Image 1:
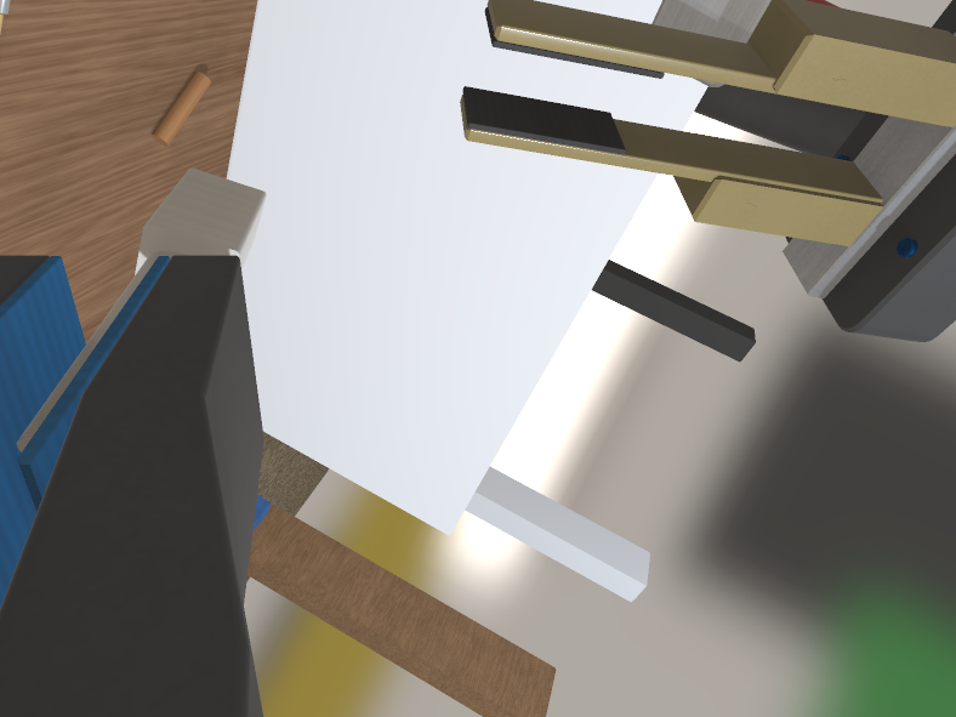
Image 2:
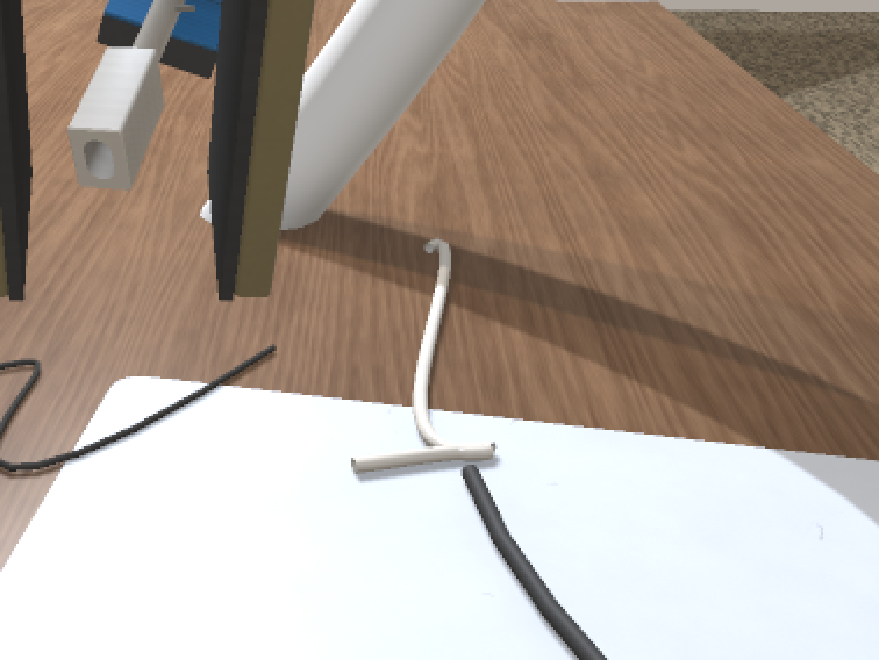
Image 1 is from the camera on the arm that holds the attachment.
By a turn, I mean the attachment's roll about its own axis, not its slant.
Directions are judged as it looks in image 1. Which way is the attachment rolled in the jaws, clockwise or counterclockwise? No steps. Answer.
clockwise
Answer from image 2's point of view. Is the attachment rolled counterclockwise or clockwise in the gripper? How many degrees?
20° counterclockwise
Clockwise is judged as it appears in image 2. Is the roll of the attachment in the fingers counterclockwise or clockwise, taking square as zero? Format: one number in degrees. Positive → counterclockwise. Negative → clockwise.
20
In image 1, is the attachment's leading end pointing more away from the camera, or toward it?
away
